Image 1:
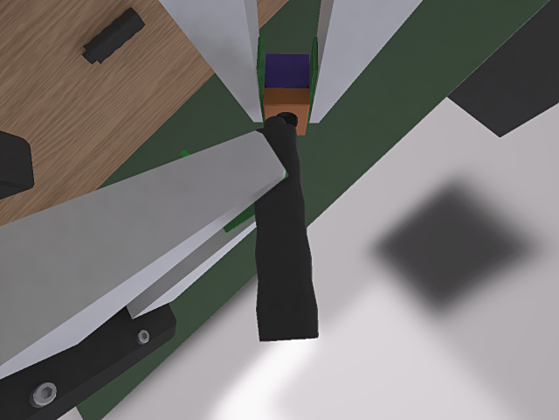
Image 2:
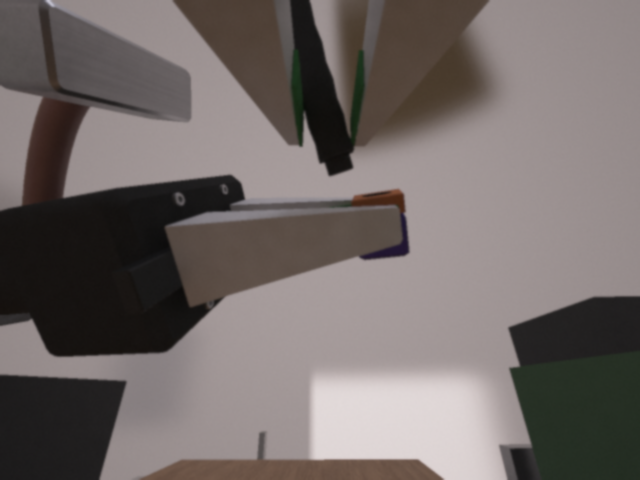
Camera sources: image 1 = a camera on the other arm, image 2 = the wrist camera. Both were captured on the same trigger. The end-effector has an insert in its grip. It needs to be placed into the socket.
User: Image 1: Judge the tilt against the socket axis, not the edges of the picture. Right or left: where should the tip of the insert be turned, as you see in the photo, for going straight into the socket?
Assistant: right
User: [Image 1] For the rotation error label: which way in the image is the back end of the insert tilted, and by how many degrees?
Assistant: Right, 5°
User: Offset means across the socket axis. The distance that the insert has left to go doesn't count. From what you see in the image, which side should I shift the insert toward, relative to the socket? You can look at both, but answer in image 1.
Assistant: The right
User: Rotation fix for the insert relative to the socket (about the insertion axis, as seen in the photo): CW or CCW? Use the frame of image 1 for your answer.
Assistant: CW
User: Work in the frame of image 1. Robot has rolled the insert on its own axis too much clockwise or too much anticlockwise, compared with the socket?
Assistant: anticlockwise
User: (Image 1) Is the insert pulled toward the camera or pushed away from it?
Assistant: pulled
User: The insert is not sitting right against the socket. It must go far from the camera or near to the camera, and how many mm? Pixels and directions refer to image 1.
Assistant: Far from the camera, by 11.7 mm.
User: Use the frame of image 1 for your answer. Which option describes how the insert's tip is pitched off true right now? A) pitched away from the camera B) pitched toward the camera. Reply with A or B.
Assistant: A
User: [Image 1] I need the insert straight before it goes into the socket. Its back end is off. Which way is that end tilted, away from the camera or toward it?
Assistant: Toward the camera.
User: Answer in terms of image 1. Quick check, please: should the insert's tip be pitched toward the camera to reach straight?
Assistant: Yes
